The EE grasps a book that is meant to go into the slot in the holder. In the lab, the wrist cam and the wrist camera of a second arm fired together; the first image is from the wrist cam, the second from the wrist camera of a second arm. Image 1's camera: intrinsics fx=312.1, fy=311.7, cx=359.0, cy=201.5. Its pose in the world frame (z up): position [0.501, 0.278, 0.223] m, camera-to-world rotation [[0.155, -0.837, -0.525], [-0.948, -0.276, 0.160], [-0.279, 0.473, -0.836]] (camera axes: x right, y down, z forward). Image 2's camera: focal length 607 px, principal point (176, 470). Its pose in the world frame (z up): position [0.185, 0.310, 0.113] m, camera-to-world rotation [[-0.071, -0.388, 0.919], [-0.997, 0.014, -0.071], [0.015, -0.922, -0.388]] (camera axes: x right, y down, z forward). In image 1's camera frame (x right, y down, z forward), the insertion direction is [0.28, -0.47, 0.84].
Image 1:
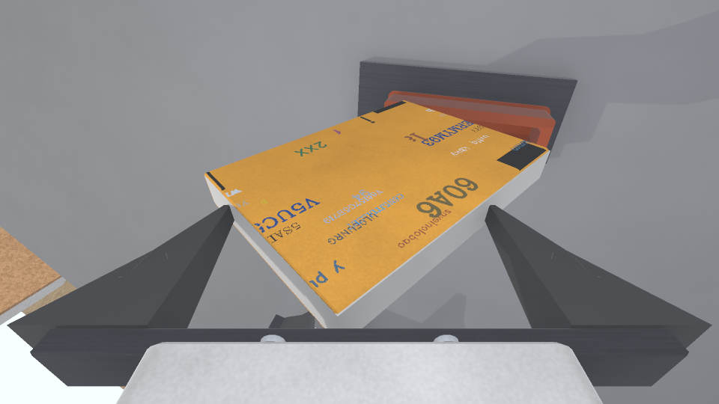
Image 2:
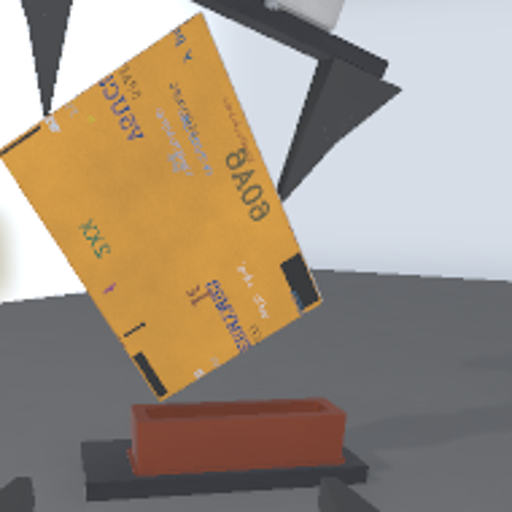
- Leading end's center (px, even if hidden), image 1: (461, 134)
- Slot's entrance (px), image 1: (460, 132)
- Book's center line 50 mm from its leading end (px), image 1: (394, 169)
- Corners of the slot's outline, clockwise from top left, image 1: (392, 110), (541, 128), (532, 156), (390, 136)
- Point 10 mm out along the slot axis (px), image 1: (460, 137)
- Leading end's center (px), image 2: (235, 347)
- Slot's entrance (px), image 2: (237, 409)
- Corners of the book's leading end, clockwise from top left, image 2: (154, 389), (309, 293), (323, 302), (160, 402)
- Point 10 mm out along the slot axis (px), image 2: (239, 388)
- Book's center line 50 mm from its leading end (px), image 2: (182, 248)
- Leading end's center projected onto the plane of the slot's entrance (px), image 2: (232, 405)
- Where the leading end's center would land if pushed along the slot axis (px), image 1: (462, 121)

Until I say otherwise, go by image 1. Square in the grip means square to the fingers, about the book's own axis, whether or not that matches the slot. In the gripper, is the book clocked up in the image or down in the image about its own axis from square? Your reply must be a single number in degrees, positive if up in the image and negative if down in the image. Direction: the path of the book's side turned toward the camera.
1

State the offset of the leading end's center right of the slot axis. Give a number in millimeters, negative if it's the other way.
1

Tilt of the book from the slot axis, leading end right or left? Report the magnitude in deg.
Right, 33°

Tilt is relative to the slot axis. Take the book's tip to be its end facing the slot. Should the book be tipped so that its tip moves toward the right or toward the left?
Its tip should move toward the left.

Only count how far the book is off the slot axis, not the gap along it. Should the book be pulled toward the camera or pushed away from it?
pushed

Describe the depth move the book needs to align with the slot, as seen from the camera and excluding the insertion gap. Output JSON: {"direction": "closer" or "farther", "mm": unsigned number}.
{"direction": "farther", "mm": 7}

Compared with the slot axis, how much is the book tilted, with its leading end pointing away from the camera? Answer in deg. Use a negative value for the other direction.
-2

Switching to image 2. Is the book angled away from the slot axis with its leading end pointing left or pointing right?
Right
